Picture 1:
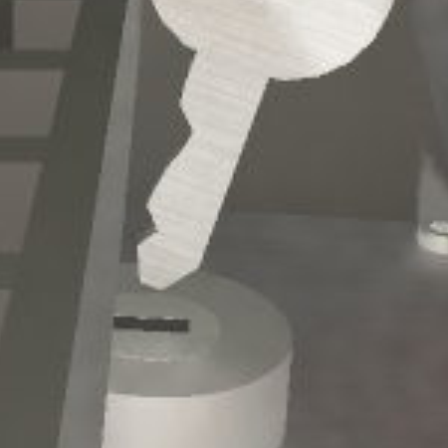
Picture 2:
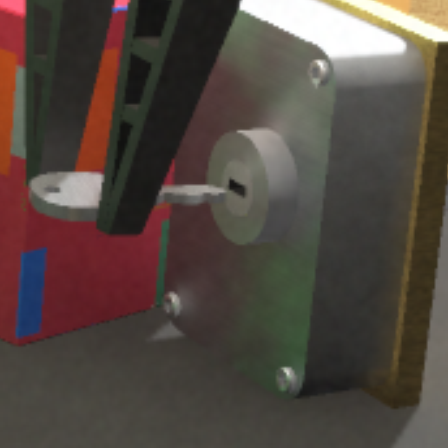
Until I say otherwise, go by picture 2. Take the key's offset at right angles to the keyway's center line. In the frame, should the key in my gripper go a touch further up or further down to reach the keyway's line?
up
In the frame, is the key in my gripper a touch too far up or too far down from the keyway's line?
down
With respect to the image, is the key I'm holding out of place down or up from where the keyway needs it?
down
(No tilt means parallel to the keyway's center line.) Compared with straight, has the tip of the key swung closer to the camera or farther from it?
closer
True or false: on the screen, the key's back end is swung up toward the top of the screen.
True
